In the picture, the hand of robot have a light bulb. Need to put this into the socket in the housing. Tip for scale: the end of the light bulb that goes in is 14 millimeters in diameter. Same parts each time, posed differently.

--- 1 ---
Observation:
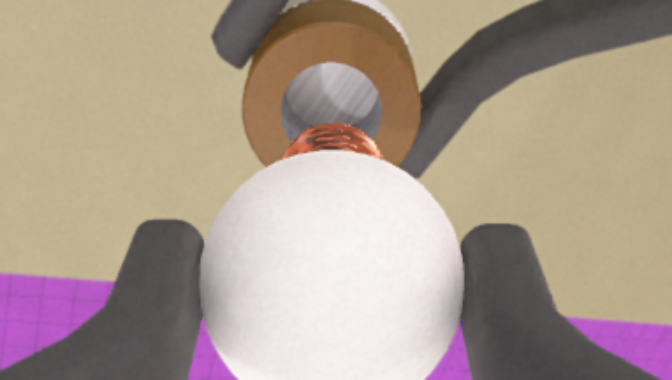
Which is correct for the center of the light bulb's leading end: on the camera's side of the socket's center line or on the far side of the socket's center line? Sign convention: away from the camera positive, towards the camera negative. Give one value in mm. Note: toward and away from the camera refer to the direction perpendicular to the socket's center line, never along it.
-0.2

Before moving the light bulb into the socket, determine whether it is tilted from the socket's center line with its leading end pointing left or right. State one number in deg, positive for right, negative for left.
0.0

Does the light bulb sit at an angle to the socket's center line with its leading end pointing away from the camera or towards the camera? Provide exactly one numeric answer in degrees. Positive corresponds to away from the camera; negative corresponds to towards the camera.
0.0
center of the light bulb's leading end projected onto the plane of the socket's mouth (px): (333, 112)

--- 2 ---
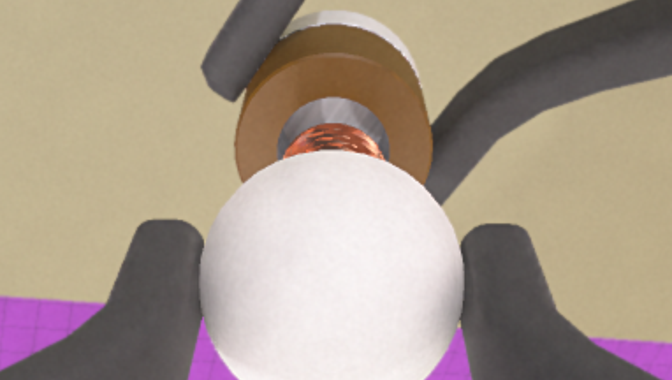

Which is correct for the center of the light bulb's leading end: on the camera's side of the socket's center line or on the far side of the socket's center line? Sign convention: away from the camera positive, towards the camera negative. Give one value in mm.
0.0

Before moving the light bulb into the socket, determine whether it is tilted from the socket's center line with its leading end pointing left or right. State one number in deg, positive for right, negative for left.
0.0

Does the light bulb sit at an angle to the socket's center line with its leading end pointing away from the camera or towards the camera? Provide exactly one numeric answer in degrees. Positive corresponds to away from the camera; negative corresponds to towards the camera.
0.0
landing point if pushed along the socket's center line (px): (333, 152)

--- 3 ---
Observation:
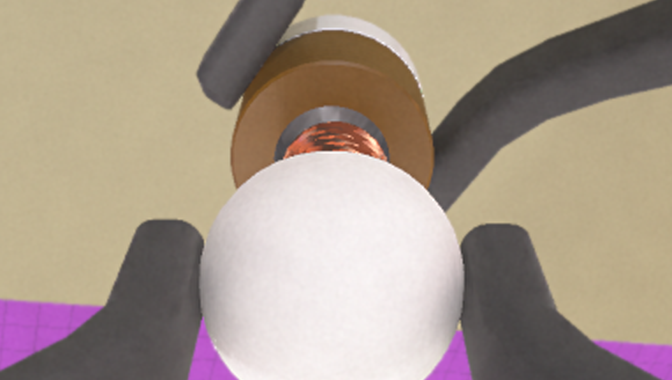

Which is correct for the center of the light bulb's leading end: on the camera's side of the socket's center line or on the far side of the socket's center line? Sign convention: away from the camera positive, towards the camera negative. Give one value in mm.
-0.1

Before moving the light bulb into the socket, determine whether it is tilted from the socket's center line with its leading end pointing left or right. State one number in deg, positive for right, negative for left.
0.2

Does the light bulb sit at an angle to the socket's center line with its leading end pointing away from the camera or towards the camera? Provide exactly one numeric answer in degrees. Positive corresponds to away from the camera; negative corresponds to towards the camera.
-0.3
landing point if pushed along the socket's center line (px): (334, 161)

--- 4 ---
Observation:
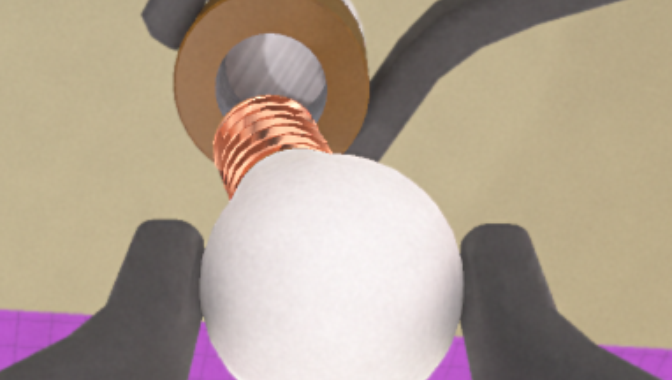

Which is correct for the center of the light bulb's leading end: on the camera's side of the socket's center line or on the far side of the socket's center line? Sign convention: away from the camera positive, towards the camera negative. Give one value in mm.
2.9

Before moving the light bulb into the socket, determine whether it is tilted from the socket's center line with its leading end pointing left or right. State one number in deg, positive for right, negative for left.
-19.4

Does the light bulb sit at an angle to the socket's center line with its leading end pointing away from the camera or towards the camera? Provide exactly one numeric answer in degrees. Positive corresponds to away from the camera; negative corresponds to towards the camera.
-8.5
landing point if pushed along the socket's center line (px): (270, 111)
